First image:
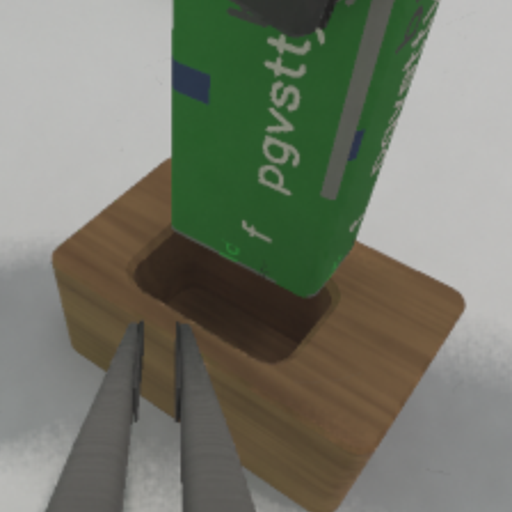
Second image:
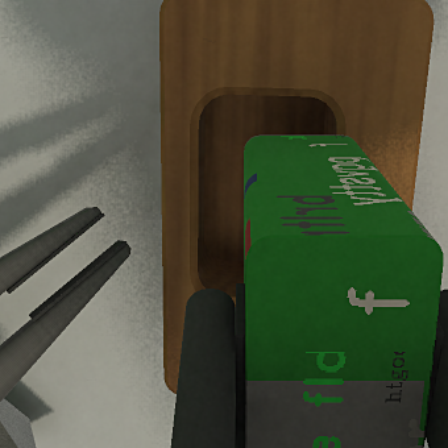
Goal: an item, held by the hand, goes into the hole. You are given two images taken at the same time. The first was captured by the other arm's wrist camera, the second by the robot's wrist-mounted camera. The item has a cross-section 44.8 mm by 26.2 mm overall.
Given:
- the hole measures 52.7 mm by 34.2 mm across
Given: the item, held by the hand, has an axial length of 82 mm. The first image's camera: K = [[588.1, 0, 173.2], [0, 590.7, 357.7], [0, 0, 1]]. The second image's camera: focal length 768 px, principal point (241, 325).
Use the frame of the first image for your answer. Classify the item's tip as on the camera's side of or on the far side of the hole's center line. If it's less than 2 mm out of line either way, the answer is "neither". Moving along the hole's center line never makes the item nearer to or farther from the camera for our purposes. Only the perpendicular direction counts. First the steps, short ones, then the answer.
The first image: leading end at (261, 234), hole at (231, 281)
The second image: leading end at (298, 230), hole at (264, 203)
Let g be the gap along the axis, d the offset away from the first image's camera, and s the offset to the right in the first image
s ≈ 6.2 mm
In the first image it looks 13.2 mm out along the axis: 0.67 g + 0.74 d - 0.02 s = 13.2
In the second image it looks 7.5 mm across the axis (right is positive): 0.94 d + 0.35 s = 7.5
Solving: g = 13.6 mm, d = 5.7 mm
Answer: Far side
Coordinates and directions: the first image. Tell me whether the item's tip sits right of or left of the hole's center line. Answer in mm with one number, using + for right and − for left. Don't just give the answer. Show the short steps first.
Leading end at (261, 234), hole at (231, 281)
Gap along the axis ≈ 13.5 mm
Pushed straight in, it lands at (255, 269)
Its miss has a component of 21.5 px right
Scale that way ≈ 3.49 px/mm
Offset = 21.5 / 3.49 = 6.2 mm
Answer: 6.2
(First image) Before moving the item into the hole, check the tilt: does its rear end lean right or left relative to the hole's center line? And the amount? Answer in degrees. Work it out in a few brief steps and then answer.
Leading end at (261, 234)
50 mm back along its center line: (293, 49)
If it were straight, that would be at (292, 50)
The difference has a component of 0.6 px right
At about 5.02 px/mm, that's 0.6 / 5.02 = 0.1 mm
Its rear end leans asin(0.1 / 50) = 0° that way
Answer: 0°
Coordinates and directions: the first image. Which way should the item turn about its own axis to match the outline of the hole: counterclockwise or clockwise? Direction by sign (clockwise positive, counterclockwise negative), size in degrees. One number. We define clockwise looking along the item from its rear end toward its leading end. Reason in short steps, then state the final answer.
Across its leading end, its midline runs from (193, 201) to (335, 271)
Matched to the hole, that would run from (194, 200) to (334, 272)
So it's rolled about 2° counterclockwise
Answer: 2
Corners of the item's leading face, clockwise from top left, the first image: (165, 227), (219, 177), (357, 242), (310, 302)
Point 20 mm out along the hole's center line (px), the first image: (238, 228)
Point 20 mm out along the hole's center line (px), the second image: (266, 225)
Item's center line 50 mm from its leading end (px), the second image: (317, 306)
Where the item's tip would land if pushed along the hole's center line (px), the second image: (295, 215)
